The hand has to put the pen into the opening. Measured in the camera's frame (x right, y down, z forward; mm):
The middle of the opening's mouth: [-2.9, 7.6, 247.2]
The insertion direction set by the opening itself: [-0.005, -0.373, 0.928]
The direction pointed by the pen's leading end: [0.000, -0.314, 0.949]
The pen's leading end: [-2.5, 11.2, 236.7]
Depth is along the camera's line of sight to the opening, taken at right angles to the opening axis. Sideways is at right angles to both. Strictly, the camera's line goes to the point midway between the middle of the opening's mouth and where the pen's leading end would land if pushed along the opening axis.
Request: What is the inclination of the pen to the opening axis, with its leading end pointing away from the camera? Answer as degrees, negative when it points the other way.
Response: 4

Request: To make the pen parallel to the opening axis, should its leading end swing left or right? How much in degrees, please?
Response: 0°

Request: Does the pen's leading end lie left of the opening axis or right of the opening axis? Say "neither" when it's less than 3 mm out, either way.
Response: neither

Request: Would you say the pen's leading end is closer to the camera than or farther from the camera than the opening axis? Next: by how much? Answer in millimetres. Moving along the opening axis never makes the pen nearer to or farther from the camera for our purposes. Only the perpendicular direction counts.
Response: 0.6 mm closer
